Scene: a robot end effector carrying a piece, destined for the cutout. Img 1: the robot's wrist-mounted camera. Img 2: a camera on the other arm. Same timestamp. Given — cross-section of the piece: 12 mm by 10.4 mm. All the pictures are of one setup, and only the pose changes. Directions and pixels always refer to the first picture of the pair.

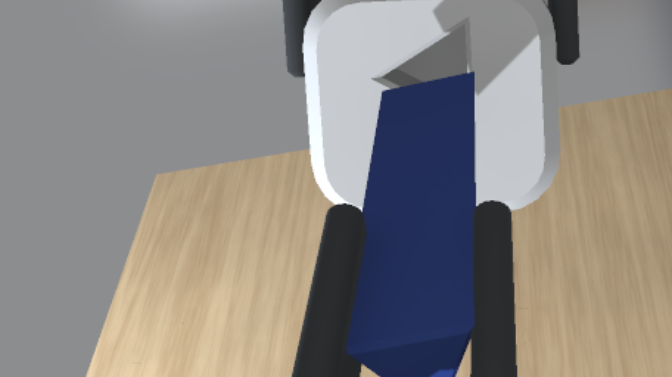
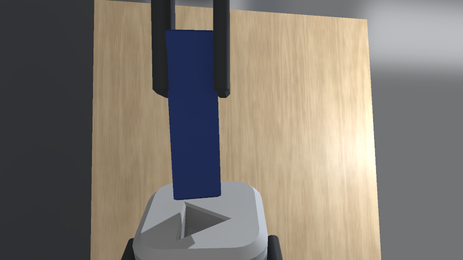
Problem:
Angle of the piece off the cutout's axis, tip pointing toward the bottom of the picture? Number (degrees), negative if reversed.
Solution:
-18
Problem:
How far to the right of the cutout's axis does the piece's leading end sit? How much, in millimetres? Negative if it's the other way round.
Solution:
-0.1
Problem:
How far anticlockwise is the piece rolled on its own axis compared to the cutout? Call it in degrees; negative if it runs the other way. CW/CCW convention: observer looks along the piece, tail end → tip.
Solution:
-19

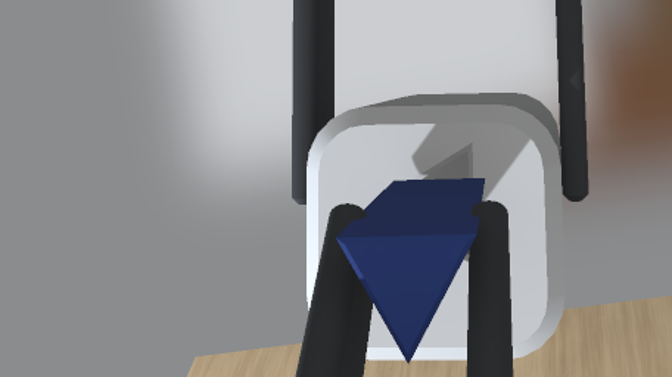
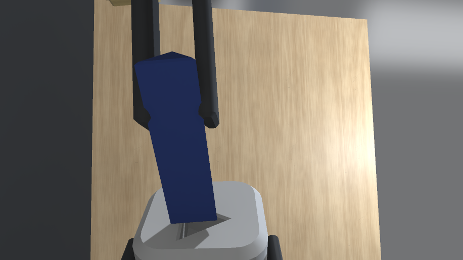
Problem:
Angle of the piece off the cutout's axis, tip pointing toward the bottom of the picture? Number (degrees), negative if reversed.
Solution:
1
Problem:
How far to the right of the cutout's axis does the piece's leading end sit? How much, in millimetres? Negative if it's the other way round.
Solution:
0.4
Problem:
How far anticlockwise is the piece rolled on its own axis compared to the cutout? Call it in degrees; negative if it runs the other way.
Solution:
-30
